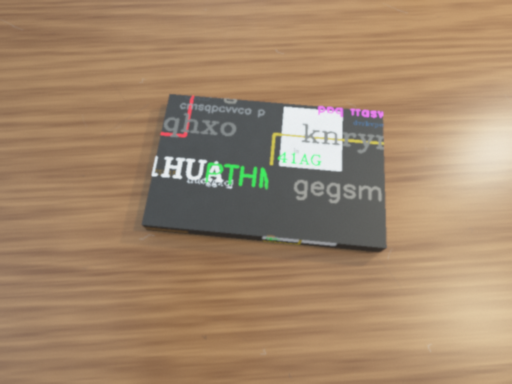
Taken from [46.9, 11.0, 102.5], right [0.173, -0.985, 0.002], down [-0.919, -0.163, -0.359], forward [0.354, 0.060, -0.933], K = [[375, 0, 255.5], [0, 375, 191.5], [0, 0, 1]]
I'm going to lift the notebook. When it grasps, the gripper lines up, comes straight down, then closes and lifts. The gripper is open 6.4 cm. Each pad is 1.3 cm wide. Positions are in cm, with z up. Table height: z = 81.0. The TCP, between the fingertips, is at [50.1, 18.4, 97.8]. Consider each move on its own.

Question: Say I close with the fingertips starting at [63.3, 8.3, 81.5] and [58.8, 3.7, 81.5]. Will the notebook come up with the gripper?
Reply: No

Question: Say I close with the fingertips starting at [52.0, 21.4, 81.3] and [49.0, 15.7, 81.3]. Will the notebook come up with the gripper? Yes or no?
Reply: No
